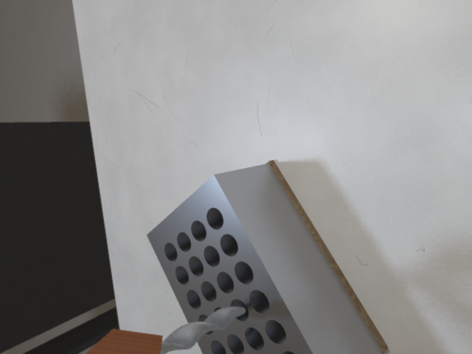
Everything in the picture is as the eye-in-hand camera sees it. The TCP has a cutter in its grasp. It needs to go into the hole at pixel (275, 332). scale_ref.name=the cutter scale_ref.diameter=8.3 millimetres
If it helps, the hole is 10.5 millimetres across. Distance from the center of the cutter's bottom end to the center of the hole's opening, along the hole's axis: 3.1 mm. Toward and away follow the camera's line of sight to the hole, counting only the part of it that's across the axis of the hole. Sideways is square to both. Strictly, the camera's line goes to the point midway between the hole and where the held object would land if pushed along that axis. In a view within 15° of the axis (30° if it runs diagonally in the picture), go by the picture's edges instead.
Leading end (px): (238, 311)
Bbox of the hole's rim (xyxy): [264, 320, 286, 344]
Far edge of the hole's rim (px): (268, 337)
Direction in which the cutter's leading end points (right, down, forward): [0.60, 0.05, 0.80]
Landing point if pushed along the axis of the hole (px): (242, 308)

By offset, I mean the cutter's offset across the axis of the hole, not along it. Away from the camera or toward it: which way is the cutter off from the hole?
away

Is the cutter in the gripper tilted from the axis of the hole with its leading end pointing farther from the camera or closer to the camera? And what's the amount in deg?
Farther, 9.3°

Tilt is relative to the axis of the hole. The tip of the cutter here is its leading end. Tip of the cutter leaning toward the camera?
No

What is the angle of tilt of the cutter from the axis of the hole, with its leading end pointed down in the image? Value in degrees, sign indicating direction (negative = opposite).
6.4

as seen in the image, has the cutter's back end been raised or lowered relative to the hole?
it's been raised.
